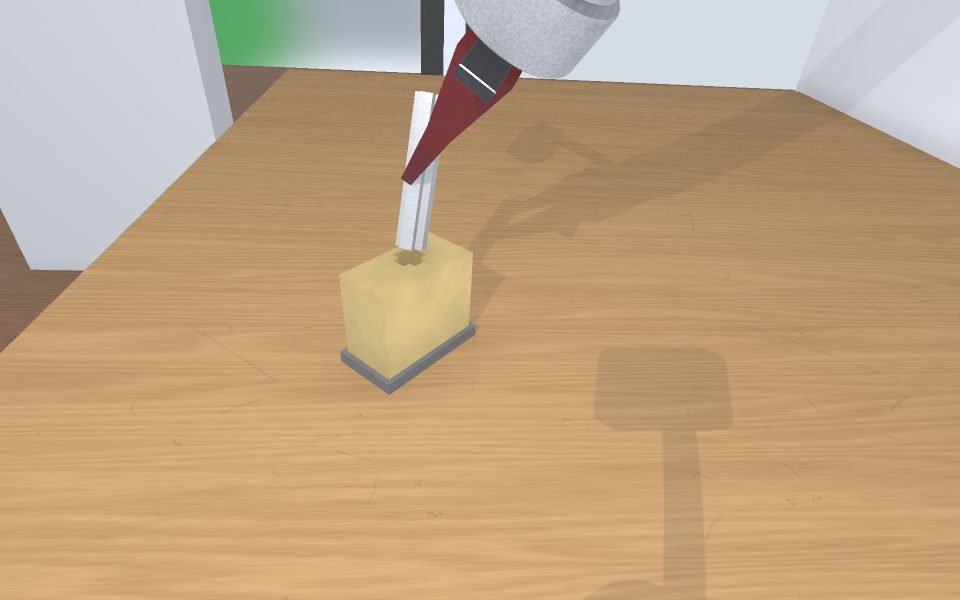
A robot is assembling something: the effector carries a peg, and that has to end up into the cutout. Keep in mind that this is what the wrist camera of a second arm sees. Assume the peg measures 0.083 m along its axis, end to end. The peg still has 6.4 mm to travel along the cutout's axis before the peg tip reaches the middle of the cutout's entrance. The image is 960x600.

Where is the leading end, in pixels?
[410, 247]

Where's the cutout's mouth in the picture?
[409, 257]

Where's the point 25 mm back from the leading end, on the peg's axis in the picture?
[416, 203]

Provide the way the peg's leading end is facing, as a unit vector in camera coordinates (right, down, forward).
[-0.17, 0.95, 0.26]

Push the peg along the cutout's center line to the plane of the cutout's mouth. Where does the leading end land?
[411, 257]

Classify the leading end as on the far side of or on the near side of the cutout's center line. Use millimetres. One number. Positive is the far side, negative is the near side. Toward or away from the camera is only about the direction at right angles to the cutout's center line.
0.7

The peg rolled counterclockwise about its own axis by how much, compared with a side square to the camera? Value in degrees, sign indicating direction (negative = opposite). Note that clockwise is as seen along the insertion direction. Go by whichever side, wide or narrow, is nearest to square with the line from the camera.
-21

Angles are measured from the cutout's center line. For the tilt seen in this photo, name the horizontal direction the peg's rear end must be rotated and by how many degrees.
Left, 9°

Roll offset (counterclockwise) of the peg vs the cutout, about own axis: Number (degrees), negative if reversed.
22

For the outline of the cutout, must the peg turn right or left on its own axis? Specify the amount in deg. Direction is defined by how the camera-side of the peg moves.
22° left

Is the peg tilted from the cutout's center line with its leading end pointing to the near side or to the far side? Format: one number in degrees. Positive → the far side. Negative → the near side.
-18

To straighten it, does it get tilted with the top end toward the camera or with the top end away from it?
Top toward

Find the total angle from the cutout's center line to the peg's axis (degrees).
20
